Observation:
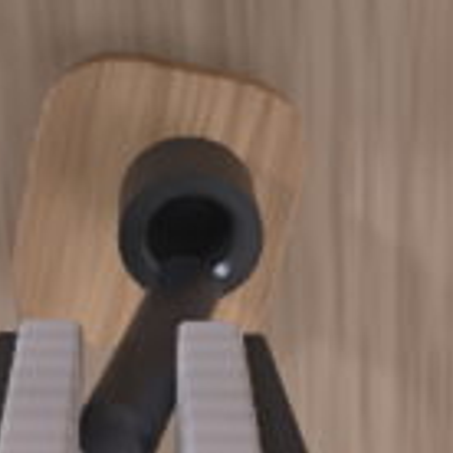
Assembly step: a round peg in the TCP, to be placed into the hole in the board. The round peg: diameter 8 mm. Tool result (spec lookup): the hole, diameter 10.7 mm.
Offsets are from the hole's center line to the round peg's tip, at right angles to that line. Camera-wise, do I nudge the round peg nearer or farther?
nearer
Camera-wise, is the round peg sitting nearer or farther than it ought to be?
farther
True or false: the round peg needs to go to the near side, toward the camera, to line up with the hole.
True
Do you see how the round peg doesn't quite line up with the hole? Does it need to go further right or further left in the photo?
It needs to go further right.
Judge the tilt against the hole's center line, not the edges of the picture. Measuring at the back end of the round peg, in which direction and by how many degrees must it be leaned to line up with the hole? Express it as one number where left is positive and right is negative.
-16°
